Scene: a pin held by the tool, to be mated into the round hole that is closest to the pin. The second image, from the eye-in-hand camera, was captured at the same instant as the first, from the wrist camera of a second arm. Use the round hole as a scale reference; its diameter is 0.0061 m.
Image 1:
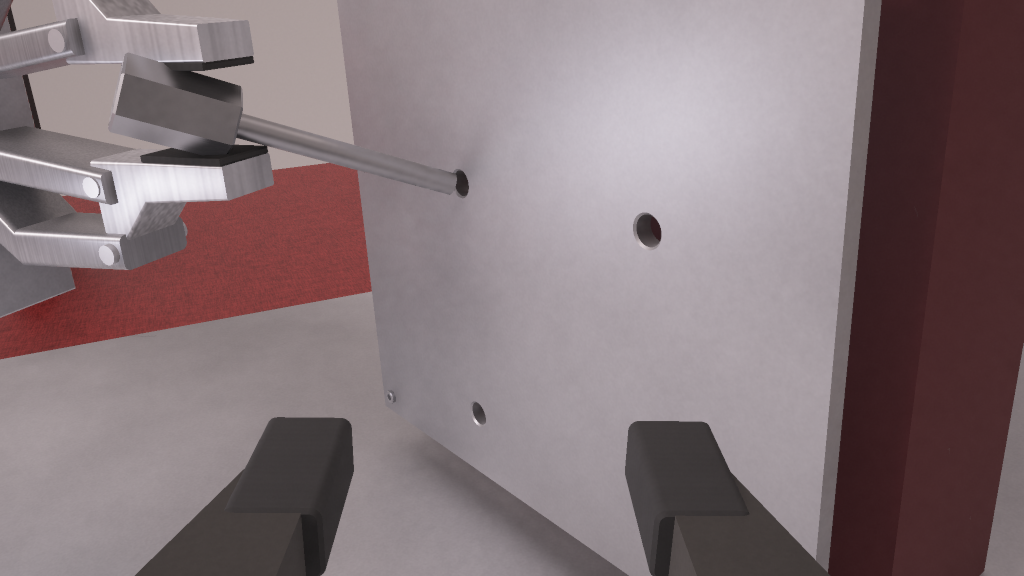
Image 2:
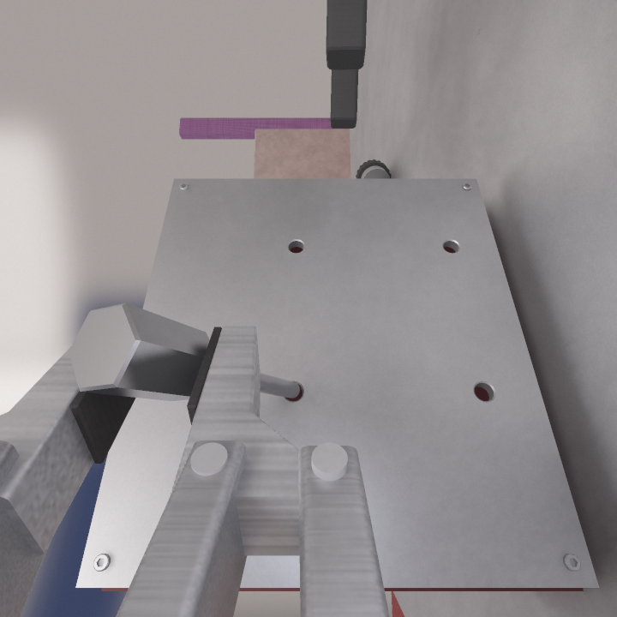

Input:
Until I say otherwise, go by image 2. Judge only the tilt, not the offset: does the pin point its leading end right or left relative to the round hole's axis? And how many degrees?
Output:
24 degrees right
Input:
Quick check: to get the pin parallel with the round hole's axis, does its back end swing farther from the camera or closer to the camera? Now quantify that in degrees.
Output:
10 degrees farther
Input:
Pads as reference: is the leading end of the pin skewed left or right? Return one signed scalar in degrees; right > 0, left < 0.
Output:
23
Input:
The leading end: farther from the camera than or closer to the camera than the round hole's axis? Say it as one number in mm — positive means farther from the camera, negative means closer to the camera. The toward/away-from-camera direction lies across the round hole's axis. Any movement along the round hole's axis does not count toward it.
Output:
-0.2
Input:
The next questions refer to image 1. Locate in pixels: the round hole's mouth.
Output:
(460,183)
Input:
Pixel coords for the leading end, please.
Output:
(451,184)
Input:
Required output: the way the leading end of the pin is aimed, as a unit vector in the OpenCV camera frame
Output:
[0.85, 0.19, 0.49]
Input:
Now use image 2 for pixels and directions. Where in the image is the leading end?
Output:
(292,390)
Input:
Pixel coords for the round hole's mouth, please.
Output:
(293,391)
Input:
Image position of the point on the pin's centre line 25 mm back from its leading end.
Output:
(251,380)
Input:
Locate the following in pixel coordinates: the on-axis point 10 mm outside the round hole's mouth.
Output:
(292,380)
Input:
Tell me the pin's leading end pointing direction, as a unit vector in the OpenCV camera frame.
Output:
[0.39, 0.28, 0.88]
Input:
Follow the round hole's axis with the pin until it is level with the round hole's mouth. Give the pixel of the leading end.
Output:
(292,392)
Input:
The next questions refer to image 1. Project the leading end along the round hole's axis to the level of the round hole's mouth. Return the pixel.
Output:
(459,182)
